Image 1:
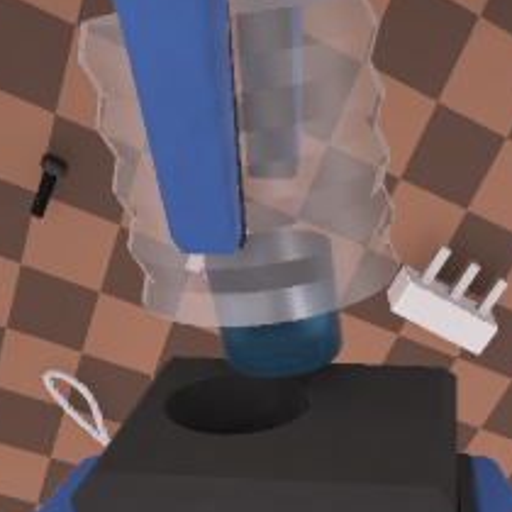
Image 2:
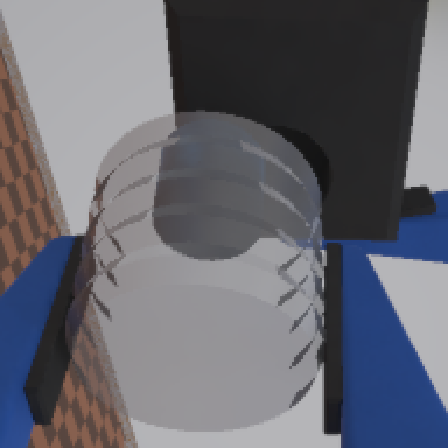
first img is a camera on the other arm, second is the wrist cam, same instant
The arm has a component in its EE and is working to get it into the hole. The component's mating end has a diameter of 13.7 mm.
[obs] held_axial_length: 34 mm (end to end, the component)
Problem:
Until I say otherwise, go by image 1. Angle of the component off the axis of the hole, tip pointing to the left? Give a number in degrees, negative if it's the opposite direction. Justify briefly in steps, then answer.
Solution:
Tip at (285, 353)
30 mm back along its center line: (233, 58)
If it were straight, that would be at (267, 56)
The difference has a component of 34.1 px to the left
At about 10.58 px/mm, that's 34.1 / 10.58 = 3.2 mm
Its rear end leans asin(3.2 / 30) = 6° that way, so its tip points to the right
So: -6

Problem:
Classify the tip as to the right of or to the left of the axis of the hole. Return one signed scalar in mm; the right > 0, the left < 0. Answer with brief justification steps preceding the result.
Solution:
Tip at (285, 353), hole at (237, 400)
Gap along the axis ≈ 2.4 mm
Pushed straight in, it lands at (286, 372)
Its miss has a component of 50.7 px to the right
Scale that way ≈ 8.91 px/mm
Offset = 50.7 / 8.91 = 5.7 mm
So: 5.7

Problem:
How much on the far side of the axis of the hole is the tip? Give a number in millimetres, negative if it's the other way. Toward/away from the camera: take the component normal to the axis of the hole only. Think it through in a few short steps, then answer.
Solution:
Image 1: tip at (285, 353), hole at (237, 400)
Image 2: tip at (213, 159), hole at (274, 177)
Let g be the gap along the axis, d the offset away from image 1's camera, and s the offset to the right in image 1
s ≈ 5.7 mm
In image 1 it looks 5.0 mm out along the axis: 0.91 g + 0.42 d - 0.01 s = 5.0
In image 2 it looks -8.2 mm across the axis (right is positive): -0.97 d - 0.26 s = -8.2
Solving: g = 2.4 mm, d = 6.9 mm
So: 6.9
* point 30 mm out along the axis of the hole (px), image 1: (208, 95)
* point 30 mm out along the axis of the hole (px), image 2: (265, 328)
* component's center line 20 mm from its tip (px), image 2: (204, 269)
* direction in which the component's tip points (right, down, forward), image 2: [-0.02, -0.78, 0.62]
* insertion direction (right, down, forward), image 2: [0.01, -0.71, 0.70]
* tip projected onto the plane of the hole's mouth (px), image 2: (214, 149)

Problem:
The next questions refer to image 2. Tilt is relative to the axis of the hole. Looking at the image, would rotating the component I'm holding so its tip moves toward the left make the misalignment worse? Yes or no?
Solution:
Yes

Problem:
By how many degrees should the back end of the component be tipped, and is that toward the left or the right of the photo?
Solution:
2°, toward the left.

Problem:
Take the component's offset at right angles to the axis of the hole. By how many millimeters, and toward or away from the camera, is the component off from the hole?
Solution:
3.1 mm toward the camera.

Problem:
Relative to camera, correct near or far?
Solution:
Far
